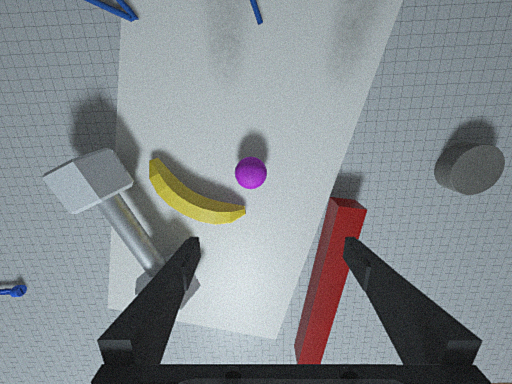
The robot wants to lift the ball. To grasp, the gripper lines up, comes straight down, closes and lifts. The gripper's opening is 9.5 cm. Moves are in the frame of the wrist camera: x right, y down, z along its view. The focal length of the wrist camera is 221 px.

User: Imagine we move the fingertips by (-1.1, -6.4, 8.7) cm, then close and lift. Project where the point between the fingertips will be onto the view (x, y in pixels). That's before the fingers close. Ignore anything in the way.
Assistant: (255, 165)

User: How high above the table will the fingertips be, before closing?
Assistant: 2.0 cm

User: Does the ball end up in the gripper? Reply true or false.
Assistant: true

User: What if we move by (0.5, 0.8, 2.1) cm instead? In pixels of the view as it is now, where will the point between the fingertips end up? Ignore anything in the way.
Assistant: (275, 250)

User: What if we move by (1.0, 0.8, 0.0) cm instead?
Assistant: (286, 259)

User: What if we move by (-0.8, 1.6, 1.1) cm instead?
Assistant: (259, 265)

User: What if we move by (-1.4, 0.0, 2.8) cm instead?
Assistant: (252, 238)

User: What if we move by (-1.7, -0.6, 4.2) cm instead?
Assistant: (248, 228)

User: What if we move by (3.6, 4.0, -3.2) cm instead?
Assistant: (346, 339)

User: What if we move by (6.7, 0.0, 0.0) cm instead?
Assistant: (372, 247)

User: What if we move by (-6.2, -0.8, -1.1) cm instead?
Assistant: (172, 239)
